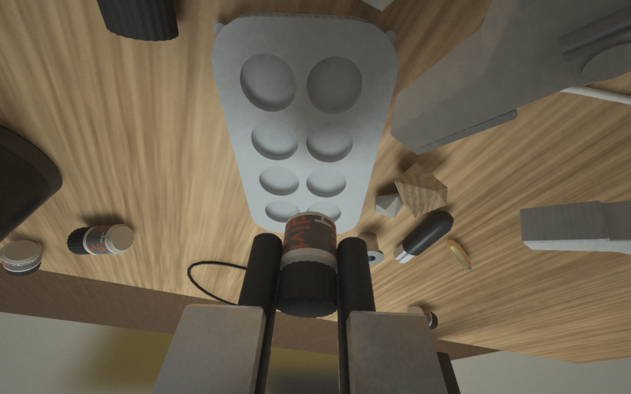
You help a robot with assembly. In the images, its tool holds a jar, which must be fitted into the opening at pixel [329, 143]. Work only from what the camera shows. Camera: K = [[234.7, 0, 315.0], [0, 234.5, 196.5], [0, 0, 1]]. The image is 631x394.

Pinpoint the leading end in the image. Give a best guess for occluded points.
(311, 224)
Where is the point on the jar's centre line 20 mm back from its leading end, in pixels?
(308, 266)
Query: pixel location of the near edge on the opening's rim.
(330, 122)
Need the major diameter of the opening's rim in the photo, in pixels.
47
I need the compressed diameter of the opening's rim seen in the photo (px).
40
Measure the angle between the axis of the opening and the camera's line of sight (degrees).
34
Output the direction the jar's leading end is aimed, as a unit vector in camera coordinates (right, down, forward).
[0.03, -0.72, 0.69]
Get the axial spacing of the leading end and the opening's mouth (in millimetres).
35.8
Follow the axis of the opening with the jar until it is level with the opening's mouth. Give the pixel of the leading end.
(313, 171)
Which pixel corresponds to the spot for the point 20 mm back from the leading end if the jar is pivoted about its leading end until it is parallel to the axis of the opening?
(308, 266)
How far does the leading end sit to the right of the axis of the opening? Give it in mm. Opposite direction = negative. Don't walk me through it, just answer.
-8.0
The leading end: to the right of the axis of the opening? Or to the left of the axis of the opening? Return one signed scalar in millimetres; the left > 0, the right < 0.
8.0
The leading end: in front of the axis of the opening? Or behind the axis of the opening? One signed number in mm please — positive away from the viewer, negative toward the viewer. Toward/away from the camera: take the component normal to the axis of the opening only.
17.9
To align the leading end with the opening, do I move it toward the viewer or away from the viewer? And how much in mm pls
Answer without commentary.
17.9 mm toward
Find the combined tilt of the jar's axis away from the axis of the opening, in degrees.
0
